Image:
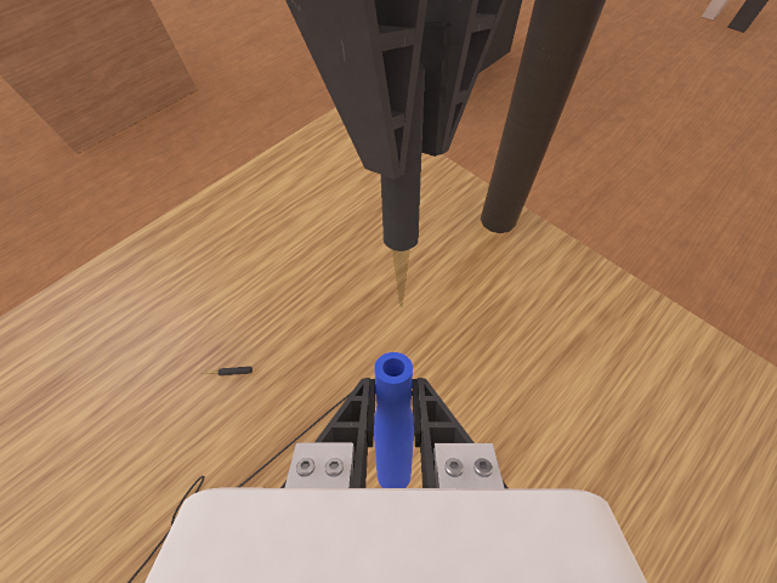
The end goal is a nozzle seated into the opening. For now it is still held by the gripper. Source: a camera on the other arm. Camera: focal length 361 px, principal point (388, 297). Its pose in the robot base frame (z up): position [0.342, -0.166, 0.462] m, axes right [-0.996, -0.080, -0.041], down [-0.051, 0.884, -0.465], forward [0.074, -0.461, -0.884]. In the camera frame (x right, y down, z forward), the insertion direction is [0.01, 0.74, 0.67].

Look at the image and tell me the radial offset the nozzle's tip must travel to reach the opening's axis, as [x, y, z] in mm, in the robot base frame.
[2.2, 3.1, 1.1]
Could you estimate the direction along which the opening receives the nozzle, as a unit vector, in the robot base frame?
[0.00, 0.34, -0.94]
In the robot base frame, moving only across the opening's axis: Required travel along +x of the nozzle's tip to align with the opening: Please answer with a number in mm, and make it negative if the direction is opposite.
2
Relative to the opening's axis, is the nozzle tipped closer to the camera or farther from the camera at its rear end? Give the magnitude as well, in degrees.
1° closer
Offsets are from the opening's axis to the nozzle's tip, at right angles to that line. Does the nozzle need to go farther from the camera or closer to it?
Closer to the camera, by 3 mm.
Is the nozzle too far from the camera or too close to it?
Too far from the camera, by 3 mm.
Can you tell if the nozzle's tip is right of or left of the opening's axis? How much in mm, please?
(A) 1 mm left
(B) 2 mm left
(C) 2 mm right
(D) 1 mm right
C
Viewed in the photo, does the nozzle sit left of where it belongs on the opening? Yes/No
No
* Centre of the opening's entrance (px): (393, 367)
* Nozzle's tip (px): (401, 305)
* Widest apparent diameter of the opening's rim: 22 px
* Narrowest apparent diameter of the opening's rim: 18 px
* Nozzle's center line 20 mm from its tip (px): (400, 255)
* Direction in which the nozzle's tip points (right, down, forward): [0.03, 0.73, 0.68]
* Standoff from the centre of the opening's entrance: 29 mm
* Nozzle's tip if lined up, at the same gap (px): (393, 312)
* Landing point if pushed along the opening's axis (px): (400, 360)
